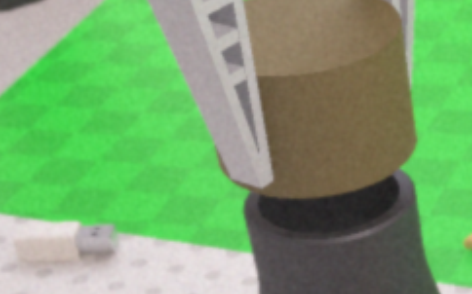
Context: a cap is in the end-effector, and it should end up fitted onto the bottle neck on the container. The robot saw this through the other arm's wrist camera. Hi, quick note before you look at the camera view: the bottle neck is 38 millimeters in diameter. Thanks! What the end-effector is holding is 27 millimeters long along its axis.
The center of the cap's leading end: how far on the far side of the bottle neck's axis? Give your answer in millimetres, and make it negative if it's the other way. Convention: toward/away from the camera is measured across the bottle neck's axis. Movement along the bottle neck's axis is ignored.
-0.5
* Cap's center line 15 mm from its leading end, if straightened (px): (306, 84)
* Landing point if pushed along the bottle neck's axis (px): (327, 197)
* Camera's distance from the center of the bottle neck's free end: 34.6 cm
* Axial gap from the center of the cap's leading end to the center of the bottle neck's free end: 11.7 mm
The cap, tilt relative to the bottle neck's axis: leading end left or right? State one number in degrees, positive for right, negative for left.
0
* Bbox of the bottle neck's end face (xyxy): [245, 154, 411, 239]
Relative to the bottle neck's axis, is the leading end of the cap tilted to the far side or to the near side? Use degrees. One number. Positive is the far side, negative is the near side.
0
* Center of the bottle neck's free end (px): (329, 195)
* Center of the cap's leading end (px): (318, 149)
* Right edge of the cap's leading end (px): (416, 135)
